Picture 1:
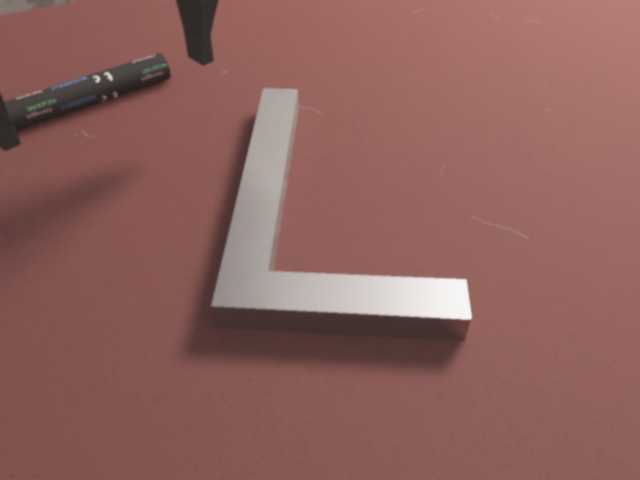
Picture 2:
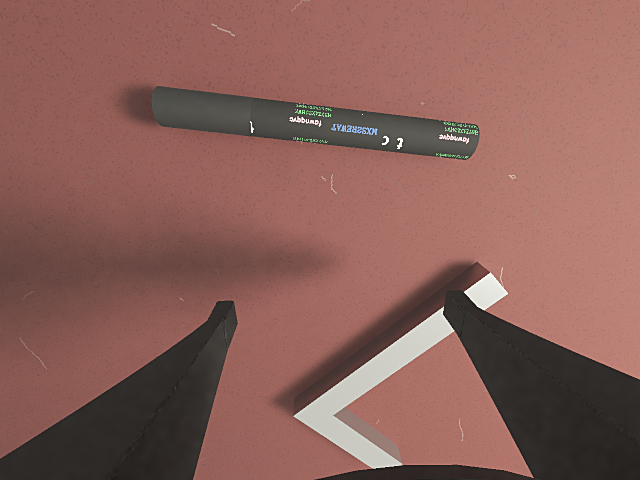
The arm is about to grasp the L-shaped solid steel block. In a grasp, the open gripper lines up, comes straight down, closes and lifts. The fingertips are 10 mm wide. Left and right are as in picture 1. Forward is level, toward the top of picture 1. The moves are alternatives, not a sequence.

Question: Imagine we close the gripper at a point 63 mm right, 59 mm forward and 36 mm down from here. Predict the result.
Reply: A finger catches its edge, and pushes it aside.

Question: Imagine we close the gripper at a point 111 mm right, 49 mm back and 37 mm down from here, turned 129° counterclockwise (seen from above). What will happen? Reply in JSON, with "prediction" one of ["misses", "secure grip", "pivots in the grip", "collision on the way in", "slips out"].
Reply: {"prediction": "collision on the way in"}

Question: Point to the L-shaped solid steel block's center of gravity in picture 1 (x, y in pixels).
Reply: (293, 222)
